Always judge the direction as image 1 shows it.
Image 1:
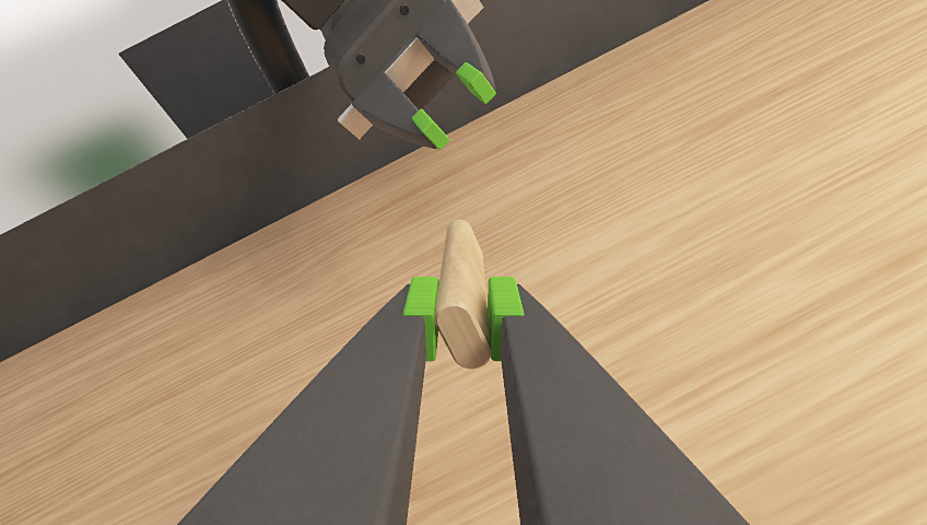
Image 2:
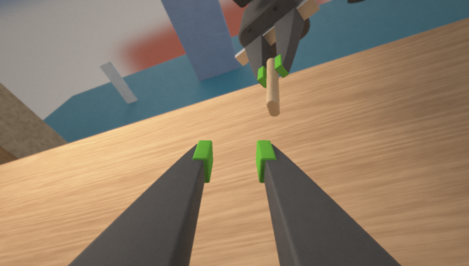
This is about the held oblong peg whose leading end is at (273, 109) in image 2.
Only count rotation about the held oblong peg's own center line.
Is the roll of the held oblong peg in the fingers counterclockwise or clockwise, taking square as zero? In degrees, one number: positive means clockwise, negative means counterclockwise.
-23
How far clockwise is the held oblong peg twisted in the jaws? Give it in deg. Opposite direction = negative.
-23
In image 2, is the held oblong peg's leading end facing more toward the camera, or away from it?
toward
